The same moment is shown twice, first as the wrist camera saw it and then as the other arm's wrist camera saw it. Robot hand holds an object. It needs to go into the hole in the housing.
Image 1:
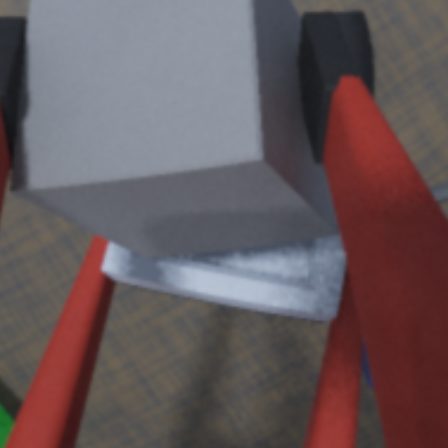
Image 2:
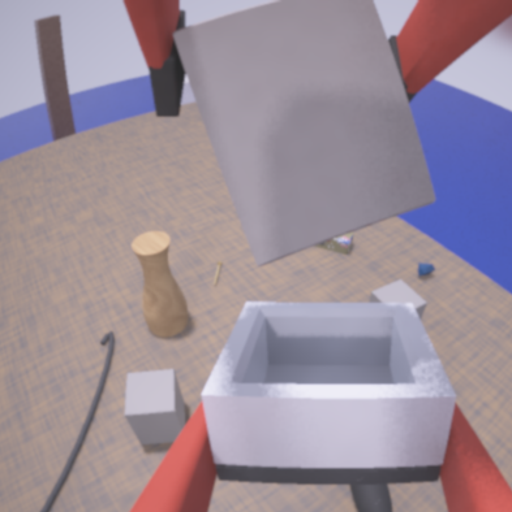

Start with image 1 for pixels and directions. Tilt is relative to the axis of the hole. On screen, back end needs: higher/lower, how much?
Lower, 3°
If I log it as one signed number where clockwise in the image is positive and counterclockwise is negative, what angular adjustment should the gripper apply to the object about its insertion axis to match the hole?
14°
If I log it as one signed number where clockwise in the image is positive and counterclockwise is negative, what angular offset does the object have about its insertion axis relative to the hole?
-14°
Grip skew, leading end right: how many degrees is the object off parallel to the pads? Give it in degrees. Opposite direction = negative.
23
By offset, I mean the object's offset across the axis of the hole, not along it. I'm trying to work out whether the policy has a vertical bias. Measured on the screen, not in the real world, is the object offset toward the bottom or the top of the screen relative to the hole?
Bottom
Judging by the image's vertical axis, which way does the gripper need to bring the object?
Up
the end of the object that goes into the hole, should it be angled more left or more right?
left
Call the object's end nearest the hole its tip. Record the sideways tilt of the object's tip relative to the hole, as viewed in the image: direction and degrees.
Right, 18°
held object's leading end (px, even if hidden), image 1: (236, 156)
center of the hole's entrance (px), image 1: (241, 185)
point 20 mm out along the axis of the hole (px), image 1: (240, 163)
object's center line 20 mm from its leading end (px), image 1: (199, 122)
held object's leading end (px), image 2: (328, 221)
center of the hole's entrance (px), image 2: (329, 339)
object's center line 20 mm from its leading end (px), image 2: (301, 143)
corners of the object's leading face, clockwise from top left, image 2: (249, 238), (372, 193), (433, 203), (260, 266)
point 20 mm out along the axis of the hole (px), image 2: (329, 269)
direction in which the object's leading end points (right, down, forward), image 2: [0.31, 0.87, 0.38]
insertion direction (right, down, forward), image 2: [0.00, 0.92, 0.38]
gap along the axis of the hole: 33 mm
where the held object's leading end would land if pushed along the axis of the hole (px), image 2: (327, 343)
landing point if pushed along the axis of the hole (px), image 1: (238, 194)
